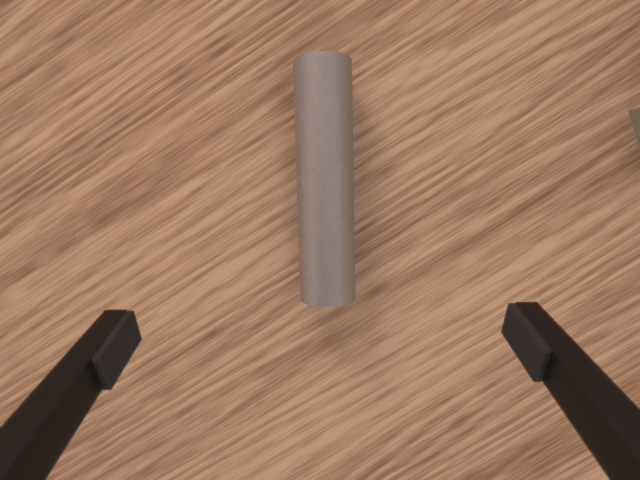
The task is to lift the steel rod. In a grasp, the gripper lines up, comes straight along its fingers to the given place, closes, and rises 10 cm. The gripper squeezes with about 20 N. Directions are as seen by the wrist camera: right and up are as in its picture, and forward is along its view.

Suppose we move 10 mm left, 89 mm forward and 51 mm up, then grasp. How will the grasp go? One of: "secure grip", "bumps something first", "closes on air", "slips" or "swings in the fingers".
closes on air
